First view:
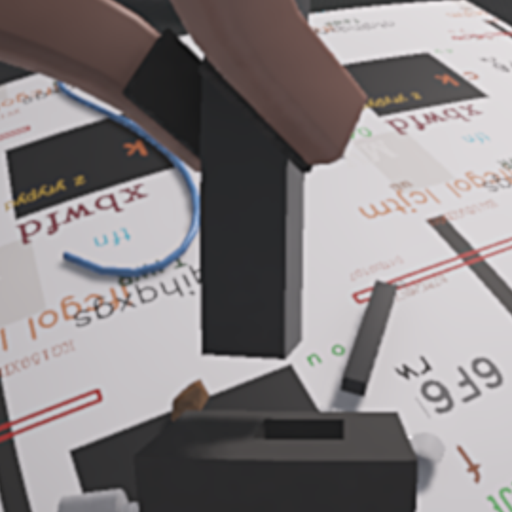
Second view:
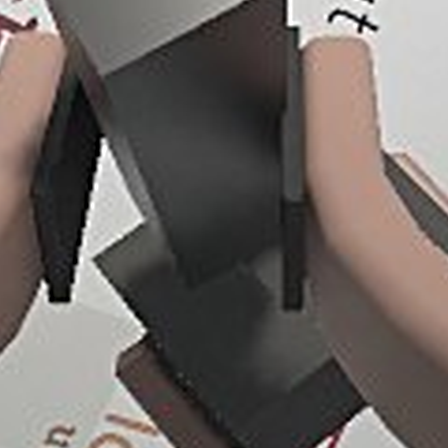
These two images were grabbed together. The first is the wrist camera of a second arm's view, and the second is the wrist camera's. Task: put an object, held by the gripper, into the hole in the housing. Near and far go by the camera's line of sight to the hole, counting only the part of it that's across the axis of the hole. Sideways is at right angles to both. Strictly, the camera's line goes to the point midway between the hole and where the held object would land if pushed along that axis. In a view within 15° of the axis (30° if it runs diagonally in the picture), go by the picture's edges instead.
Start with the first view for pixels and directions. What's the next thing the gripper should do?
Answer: Swing the object's rear end 7° away from the camera, pivoting on its tip. Roll it 7° counterclockwise, as seen from its rear end. Shift the object 0.007 m right and 0.003 m toward the camera. Then slide it straight in.
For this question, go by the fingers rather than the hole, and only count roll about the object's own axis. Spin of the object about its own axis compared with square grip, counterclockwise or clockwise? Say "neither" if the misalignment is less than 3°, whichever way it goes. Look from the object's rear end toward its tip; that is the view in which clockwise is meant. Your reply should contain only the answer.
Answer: Counterclockwise
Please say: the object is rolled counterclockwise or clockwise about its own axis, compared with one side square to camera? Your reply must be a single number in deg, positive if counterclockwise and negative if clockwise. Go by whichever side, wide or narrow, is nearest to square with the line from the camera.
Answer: -15
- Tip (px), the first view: [254, 347]
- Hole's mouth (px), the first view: [301, 428]
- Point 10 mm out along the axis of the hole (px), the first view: [300, 360]
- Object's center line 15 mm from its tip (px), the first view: [254, 245]
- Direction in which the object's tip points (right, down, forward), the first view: [-0.02, 0.98, 0.22]
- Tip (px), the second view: [209, 218]
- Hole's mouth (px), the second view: [286, 228]
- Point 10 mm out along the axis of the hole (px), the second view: [277, 201]
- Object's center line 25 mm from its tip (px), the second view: [192, 150]
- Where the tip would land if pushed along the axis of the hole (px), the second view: [224, 249]
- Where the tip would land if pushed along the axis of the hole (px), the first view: [255, 423]
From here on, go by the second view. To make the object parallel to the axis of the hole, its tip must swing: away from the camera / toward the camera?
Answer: Toward
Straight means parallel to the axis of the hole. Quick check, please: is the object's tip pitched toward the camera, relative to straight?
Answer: No
